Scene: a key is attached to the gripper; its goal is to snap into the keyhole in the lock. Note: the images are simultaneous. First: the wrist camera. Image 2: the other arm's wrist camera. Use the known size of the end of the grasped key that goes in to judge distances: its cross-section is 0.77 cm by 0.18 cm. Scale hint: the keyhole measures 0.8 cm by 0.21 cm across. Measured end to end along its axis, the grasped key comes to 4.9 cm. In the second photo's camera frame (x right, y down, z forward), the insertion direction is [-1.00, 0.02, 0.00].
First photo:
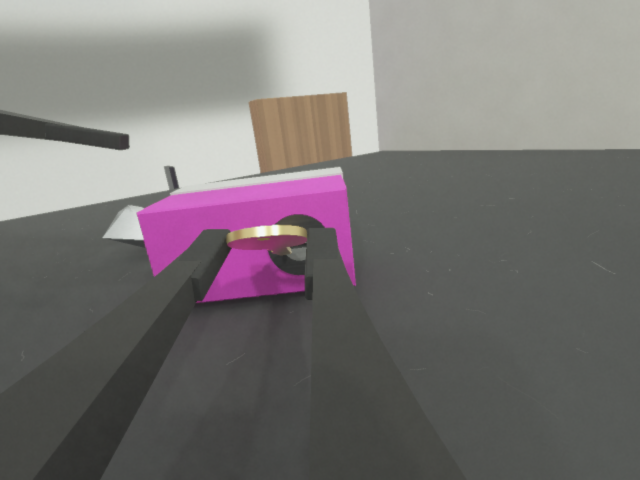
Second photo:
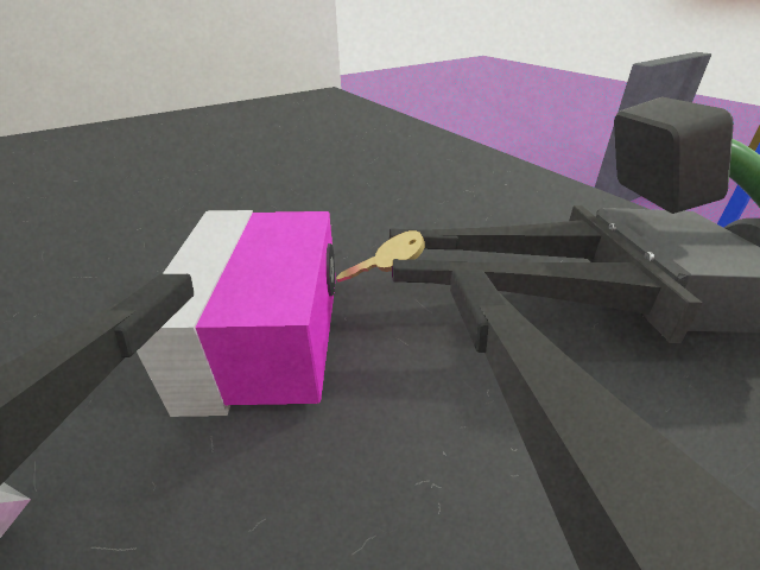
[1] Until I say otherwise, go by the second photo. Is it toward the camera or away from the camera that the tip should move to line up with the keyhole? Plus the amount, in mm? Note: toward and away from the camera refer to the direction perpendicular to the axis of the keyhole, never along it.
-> Away, 5 mm
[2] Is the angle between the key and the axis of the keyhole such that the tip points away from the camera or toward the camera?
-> Away
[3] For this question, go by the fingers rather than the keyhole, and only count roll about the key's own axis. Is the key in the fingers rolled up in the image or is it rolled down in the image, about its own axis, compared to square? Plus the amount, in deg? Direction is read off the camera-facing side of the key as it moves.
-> Down, 5°
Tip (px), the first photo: x=283, y=253
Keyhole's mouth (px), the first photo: x=298, y=245
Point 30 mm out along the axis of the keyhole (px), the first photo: x=294, y=272
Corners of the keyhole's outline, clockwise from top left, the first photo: x=289, y=244, x=307, y=242, x=308, y=247, x=290, y=249
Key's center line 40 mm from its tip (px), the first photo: x=265, y=236
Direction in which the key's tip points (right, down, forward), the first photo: [0.04, 0.17, 0.99]
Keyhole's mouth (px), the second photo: x=332, y=269
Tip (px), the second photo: x=337, y=279
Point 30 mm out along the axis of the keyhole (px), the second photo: x=388, y=268
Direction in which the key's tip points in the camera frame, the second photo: [-0.88, 0.40, 0.27]
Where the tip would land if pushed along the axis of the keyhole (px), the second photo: x=331, y=279
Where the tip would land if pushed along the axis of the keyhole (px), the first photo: x=283, y=250
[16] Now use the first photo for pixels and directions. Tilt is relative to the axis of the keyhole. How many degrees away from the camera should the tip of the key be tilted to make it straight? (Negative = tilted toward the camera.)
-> -26°
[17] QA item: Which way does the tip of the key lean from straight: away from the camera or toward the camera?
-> The tip leans 26° away from the camera.
